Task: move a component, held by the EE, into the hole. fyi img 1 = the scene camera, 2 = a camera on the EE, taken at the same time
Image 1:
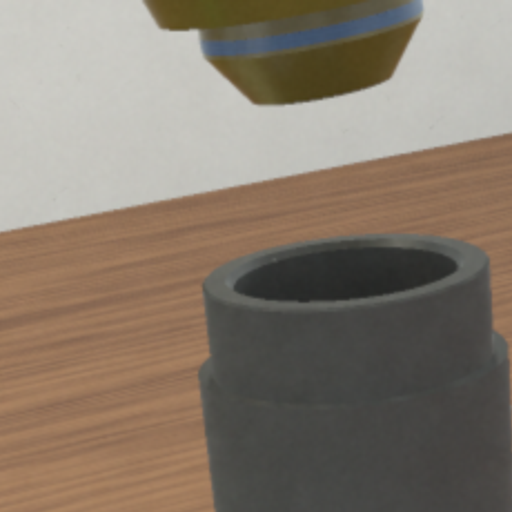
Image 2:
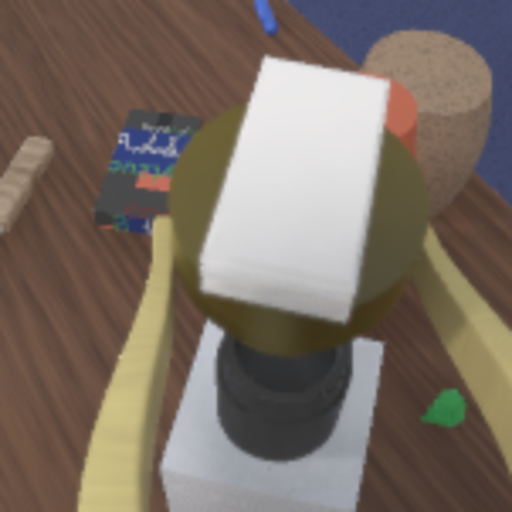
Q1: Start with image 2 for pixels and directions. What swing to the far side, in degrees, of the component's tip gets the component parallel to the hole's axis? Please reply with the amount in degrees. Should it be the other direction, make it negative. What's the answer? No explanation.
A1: -5
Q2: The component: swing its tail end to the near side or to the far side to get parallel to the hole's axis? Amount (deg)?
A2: far side, 5°
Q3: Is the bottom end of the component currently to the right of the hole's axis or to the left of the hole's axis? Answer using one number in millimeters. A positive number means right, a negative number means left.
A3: -3
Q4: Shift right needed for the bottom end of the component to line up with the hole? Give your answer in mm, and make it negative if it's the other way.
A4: 3
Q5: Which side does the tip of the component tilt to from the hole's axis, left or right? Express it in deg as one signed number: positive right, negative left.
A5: -1
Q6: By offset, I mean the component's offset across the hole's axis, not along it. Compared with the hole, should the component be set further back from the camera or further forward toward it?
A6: Further back
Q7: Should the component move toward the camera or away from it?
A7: away
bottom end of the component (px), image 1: [321, 88]
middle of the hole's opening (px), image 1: [344, 268]
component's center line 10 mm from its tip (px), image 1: [308, 11]
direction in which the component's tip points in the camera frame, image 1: [0.18, 0.89, 0.41]
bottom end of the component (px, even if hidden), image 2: [283, 306]
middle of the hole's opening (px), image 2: [287, 343]
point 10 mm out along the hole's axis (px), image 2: [289, 327]
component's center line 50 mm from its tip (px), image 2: [298, 206]
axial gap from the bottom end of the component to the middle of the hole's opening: 24 mm
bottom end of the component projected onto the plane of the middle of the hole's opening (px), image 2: [278, 347]
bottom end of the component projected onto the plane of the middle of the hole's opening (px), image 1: [337, 264]
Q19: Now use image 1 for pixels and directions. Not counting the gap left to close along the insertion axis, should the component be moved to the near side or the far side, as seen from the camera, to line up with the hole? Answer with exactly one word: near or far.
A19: near
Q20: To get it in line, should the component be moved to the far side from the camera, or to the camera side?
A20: To the camera side, 3 mm.
